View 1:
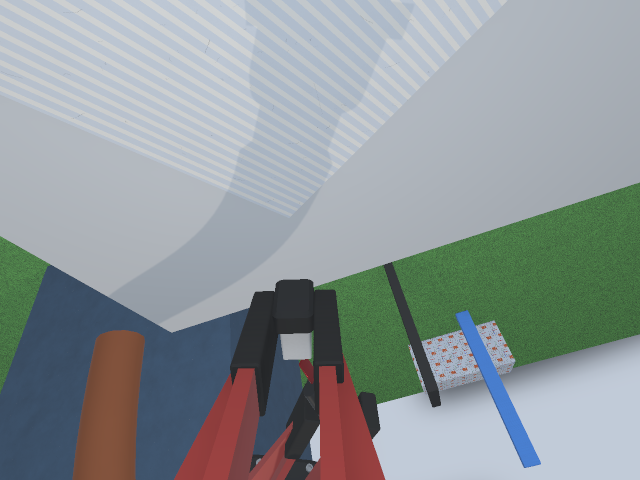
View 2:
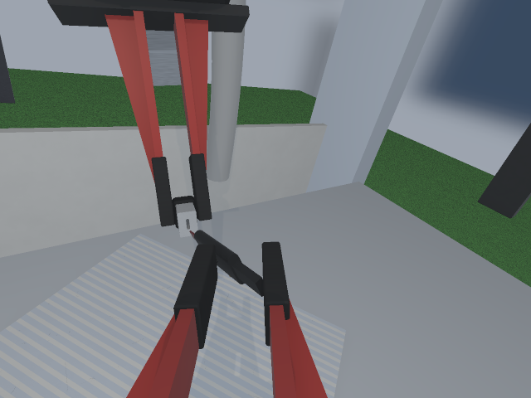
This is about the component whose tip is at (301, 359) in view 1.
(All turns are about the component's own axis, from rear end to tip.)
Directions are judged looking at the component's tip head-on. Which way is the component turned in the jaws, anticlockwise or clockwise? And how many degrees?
22.0 deg clockwise

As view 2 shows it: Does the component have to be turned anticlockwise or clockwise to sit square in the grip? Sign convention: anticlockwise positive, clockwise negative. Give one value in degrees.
-22.0

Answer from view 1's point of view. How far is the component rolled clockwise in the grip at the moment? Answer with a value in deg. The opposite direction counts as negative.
22.0

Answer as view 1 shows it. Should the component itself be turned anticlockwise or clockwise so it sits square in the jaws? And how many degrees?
22.0 deg anticlockwise
